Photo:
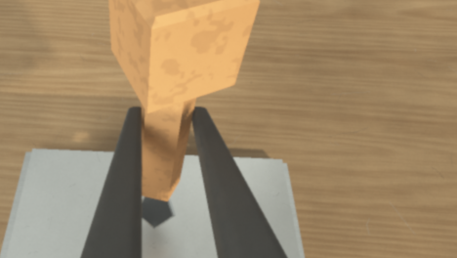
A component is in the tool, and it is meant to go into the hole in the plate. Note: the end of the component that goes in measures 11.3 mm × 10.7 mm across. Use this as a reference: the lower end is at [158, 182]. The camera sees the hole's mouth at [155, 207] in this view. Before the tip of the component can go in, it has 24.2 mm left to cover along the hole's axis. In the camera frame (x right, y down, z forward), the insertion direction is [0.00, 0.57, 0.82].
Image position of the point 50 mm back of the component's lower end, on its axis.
[173, 37]
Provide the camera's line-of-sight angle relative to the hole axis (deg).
20°
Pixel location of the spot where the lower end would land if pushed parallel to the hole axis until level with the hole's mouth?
[155, 212]
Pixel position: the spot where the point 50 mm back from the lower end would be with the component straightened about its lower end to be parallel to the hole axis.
[168, 56]
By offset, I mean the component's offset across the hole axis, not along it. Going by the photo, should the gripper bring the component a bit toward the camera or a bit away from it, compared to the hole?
A bit away from the camera, 1.7 mm.
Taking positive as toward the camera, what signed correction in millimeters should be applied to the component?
-1.7 mm
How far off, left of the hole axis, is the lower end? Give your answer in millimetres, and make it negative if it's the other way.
-0.1
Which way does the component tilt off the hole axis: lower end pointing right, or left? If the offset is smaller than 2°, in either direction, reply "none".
none
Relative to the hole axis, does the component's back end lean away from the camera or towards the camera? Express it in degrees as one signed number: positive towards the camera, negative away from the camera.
-5
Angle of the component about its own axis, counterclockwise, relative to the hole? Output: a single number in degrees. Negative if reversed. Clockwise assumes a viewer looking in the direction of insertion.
26
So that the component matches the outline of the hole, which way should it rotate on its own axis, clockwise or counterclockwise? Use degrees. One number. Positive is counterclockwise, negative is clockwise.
-26
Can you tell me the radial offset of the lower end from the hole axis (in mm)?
1.7 mm
